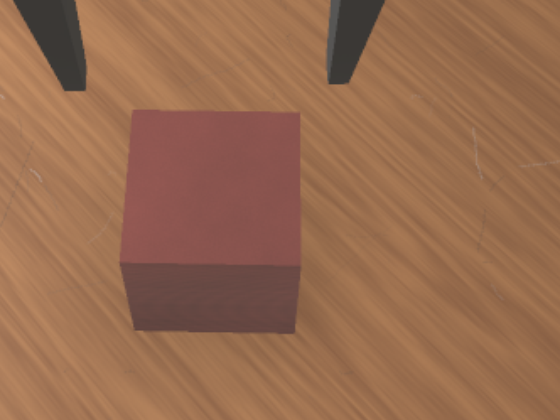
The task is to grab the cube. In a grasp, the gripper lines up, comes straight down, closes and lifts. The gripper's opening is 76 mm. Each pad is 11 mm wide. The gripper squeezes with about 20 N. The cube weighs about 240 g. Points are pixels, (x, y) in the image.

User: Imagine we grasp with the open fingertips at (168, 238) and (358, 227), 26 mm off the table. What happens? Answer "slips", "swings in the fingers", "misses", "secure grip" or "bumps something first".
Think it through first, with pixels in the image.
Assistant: Way in: a finger hits the cube at (149, 203).
Answer: bumps something first
